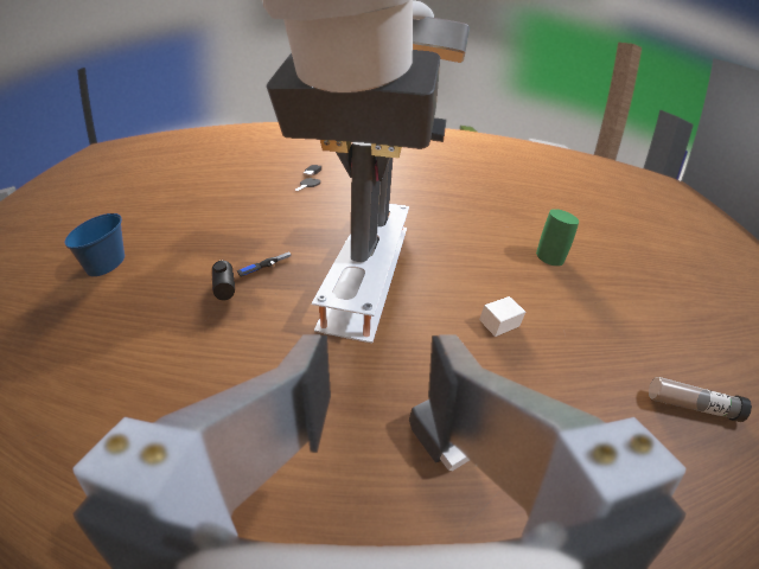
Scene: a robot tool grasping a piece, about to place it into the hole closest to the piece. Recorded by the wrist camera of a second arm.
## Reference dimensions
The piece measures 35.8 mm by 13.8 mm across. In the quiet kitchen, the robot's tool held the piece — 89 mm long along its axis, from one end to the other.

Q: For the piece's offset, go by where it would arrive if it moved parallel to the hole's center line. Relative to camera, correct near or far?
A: Far
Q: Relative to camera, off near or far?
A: Near
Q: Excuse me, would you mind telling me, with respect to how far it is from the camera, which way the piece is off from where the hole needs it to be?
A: Too near the camera
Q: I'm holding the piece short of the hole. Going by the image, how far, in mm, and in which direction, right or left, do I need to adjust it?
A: 2 mm, right
